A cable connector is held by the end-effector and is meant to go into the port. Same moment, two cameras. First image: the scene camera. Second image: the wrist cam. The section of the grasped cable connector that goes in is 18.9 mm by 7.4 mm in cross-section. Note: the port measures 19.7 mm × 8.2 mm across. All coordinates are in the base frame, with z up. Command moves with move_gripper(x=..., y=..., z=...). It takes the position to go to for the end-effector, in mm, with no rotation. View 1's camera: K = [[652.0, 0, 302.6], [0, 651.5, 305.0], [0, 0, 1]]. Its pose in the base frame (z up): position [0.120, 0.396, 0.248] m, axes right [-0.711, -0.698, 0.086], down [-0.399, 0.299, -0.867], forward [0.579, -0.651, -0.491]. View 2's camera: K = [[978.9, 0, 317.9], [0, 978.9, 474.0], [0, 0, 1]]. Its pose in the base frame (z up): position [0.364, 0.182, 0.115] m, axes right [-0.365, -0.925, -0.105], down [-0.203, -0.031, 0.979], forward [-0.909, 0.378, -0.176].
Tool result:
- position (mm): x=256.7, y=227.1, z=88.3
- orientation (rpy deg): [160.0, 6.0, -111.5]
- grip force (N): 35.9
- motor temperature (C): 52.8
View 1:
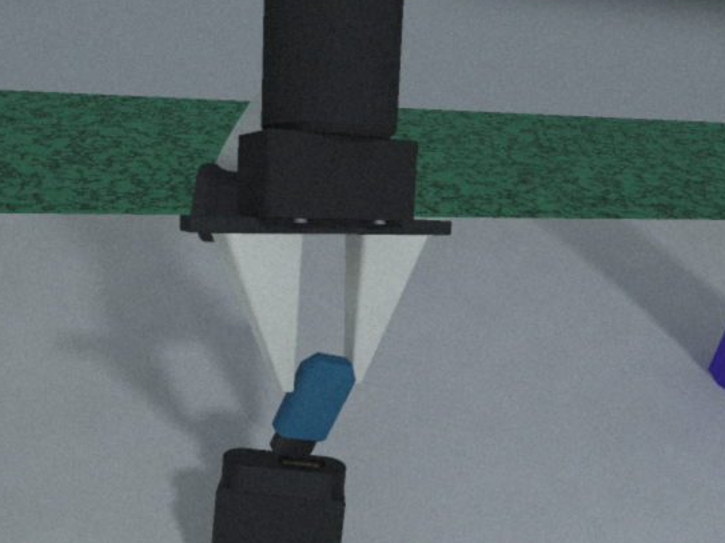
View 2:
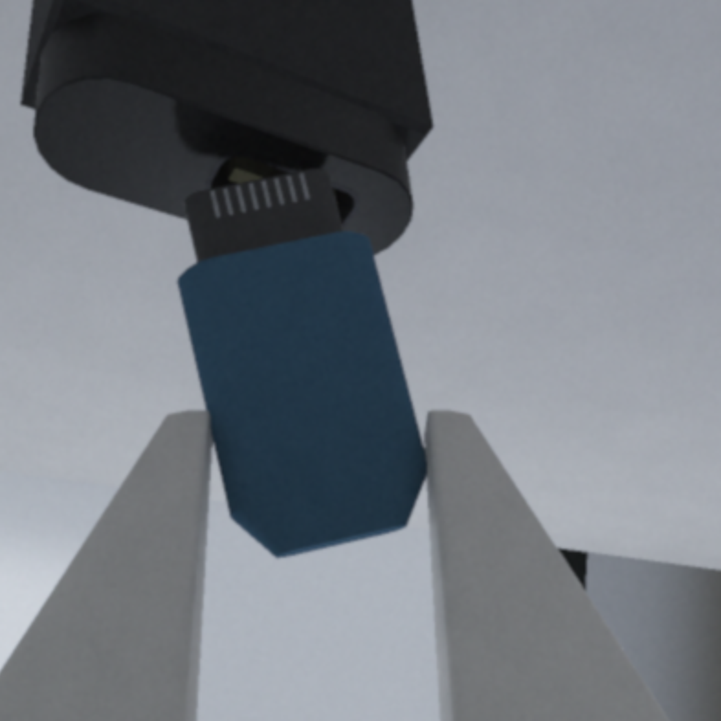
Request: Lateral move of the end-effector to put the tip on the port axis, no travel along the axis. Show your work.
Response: Now at x=256.7, y=227.1, z=88.3
Move by x=-5.5, y=-1.8, z=0.9
x: 256.7 - 5.5 = 251.2
y: 227.1 - 1.8 = 225.3
z: 88.3 + 0.9 = 89.2
Answer: move_gripper(x=251.2, y=225.3, z=89.2)
